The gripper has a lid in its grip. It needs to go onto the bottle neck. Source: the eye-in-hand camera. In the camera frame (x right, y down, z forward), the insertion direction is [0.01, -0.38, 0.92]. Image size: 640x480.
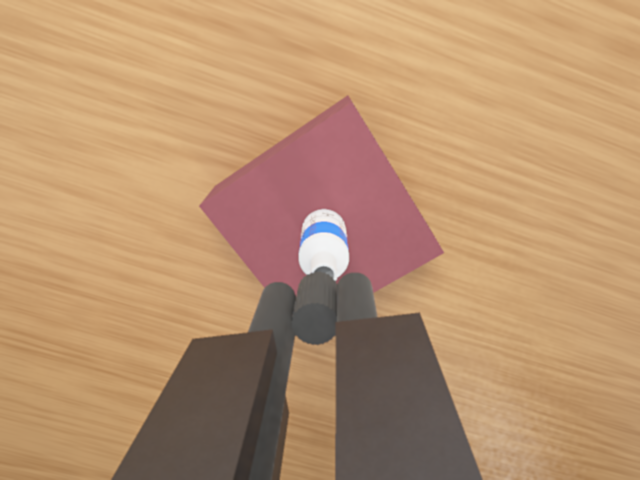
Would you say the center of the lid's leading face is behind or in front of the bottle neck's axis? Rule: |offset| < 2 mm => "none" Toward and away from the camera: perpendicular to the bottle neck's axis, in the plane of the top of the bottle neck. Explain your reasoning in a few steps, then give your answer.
Leading end at [318, 290], bottle neck at [323, 275]
Gap along the axis ≈ 11.8 mm
Pushed straight on, it lands at [318, 276]
Its miss has a component of 1.2 px away from the viewer
Scale that way ≈ 2.12 px/mm
Offset = 1.2 / 2.12 = 0.6 mm
Answer: none
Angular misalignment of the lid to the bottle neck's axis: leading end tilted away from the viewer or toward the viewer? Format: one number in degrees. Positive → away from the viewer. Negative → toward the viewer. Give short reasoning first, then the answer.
If it were straight, the lid would be seen about 29° from end-on
It's seen about 25° from end-on
Its rear end leans 29 - 25 = 4° toward the viewer, so its leading end points away from the viewer
Answer: 4
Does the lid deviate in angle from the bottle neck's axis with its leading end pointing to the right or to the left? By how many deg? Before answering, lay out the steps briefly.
Leading end at [318, 290]
20 mm back along its center line: [316, 313]
If it were straight, that would be at [317, 317]
The difference has a component of 1.4 px to the left
At about 2.81 px/mm, that's 1.4 / 2.81 = 0.5 mm
Its rear end leans asin(0.5 / 20) = 1° that way, so its leading end points to the right
Answer: right, 1°
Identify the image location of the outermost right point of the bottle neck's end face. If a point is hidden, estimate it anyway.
[337, 275]
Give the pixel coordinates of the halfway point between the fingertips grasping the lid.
[317, 300]
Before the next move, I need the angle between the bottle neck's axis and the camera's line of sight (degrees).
27°
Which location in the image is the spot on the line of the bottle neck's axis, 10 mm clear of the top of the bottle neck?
[323, 286]
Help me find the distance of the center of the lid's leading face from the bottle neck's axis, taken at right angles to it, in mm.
2.3 mm
